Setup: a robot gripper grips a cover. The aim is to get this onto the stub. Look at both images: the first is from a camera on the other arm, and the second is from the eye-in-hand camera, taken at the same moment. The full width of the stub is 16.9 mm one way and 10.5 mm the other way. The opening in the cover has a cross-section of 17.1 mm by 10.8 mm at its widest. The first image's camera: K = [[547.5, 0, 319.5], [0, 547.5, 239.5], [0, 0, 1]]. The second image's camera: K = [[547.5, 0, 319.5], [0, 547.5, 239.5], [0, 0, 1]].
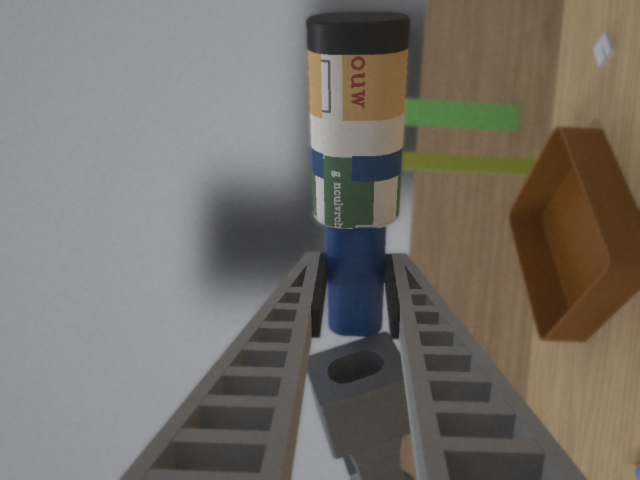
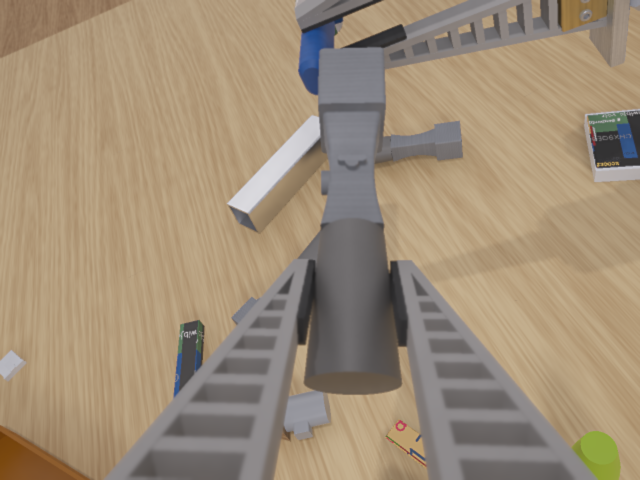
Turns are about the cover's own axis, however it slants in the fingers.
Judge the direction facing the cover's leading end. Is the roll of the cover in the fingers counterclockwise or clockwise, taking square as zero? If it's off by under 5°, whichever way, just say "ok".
ok
